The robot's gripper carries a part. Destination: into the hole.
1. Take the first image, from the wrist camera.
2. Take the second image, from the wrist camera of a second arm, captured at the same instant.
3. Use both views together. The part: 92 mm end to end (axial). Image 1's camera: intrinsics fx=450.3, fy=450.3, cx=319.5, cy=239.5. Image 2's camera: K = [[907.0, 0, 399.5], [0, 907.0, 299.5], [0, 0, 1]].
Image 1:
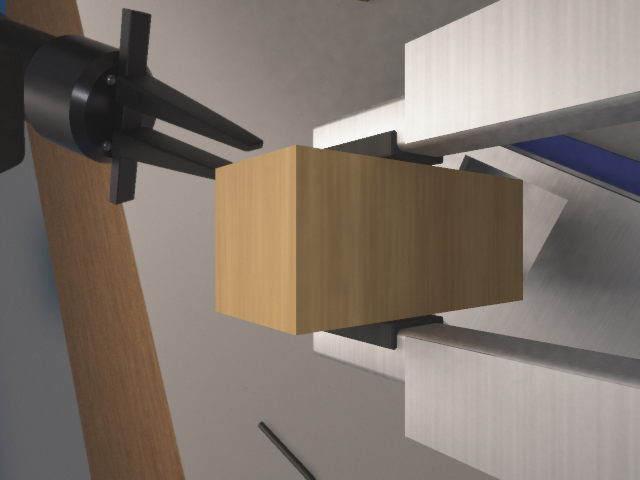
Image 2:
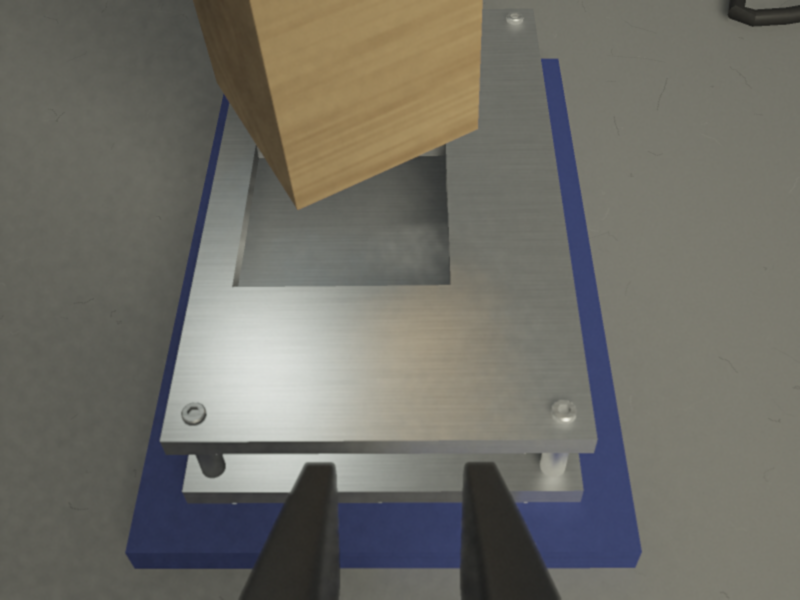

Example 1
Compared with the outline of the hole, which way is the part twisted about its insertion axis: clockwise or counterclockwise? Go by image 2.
It's twisted counterclockwise.
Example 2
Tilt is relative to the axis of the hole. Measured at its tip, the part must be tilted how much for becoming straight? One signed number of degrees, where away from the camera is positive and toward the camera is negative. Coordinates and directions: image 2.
-6.7°
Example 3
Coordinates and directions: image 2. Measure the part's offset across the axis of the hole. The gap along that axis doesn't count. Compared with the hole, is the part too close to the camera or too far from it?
Too far
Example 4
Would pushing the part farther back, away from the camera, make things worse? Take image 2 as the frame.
Yes
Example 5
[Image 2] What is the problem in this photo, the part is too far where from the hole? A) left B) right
B
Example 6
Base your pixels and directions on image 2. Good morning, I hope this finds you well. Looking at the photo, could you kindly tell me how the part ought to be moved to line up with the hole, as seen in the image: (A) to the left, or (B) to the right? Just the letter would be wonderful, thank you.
A
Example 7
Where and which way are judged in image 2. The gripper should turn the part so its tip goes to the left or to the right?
So the tip goes to the left.
